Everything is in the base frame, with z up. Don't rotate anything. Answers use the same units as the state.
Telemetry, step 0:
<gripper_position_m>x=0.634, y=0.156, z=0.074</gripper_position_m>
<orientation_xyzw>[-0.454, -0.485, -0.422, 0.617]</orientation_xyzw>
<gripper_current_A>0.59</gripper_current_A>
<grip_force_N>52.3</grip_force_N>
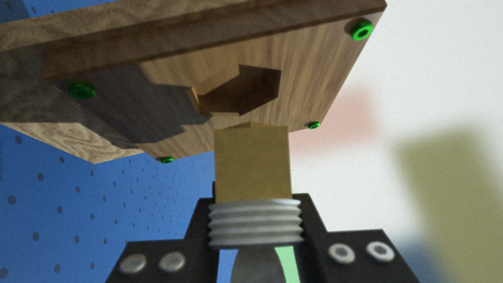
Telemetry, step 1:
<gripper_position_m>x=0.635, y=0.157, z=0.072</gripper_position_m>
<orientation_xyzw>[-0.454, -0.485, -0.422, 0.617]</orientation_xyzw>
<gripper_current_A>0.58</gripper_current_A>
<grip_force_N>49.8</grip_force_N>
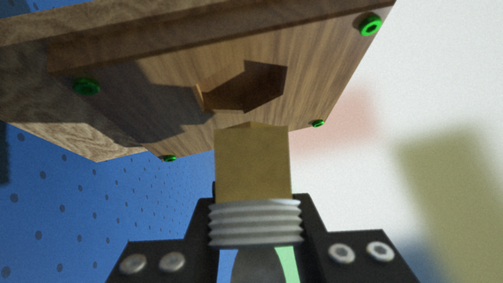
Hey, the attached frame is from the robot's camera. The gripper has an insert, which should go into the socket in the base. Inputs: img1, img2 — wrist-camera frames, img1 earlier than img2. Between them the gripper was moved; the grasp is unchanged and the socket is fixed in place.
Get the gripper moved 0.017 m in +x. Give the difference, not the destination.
x=0.017, y=0.000, z=0.000

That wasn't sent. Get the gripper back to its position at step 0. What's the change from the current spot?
x=-0.001, y=-0.001, z=0.002

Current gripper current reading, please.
0.58 A
